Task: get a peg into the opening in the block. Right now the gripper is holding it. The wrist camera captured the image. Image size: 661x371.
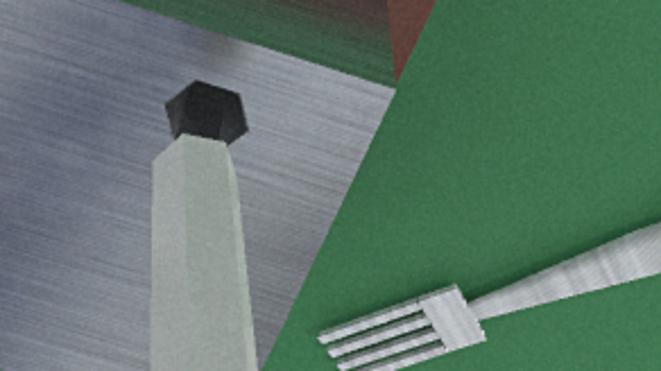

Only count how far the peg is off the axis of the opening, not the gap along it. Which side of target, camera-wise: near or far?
Near.
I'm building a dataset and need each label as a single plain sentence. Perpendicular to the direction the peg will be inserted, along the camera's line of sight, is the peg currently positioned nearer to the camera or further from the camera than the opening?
It is positioned nearer to the camera.
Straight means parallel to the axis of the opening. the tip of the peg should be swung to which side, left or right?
right
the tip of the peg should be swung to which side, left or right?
right
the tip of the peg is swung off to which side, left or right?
left
